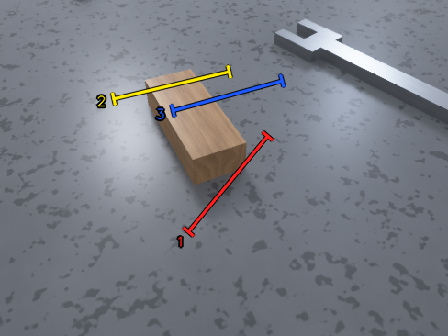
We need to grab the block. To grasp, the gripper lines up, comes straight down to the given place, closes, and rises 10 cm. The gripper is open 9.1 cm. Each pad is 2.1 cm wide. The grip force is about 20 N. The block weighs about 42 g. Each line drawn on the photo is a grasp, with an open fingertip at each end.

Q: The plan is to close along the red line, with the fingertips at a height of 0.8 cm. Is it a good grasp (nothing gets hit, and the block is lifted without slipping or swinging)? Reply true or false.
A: false
